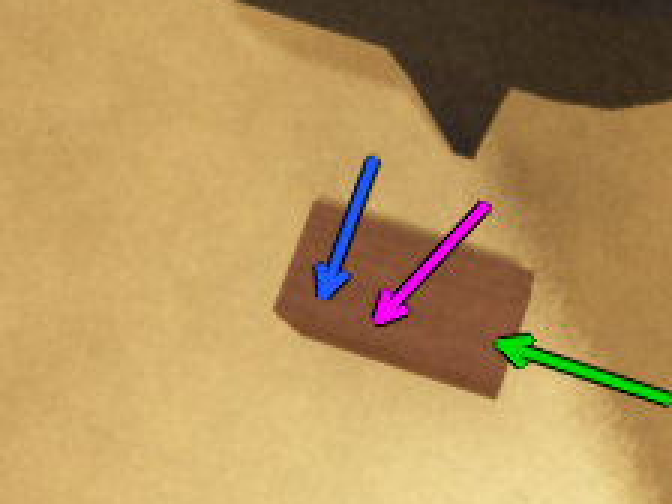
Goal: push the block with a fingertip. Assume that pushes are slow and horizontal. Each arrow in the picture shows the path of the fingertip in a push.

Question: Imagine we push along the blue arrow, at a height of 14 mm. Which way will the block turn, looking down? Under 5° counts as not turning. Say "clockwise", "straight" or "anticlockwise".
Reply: anticlockwise

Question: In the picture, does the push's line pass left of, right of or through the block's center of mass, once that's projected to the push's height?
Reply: Left of it

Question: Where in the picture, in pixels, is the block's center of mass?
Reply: (410, 305)
